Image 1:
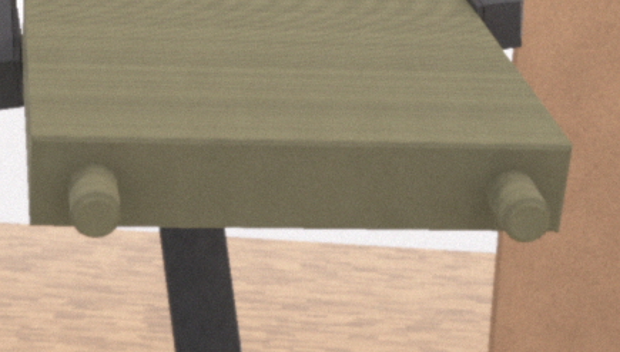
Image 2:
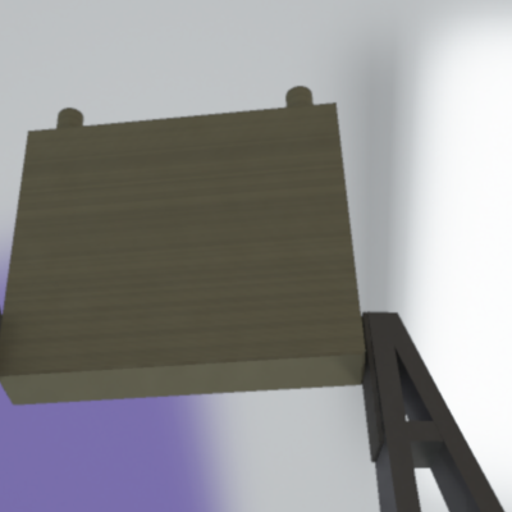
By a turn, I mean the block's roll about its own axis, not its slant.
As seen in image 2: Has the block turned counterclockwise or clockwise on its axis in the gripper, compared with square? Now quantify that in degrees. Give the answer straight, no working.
Counterclockwise, 8°
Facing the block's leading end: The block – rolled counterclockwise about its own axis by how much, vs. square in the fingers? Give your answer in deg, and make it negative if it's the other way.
-8
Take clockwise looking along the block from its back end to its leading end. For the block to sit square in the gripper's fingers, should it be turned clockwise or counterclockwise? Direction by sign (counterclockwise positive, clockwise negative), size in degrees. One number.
-8
